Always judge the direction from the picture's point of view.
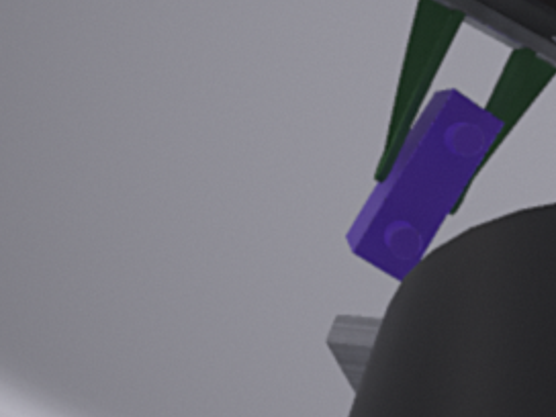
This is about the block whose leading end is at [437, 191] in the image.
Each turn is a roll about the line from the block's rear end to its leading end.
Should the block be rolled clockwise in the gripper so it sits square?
no

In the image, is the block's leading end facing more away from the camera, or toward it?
toward
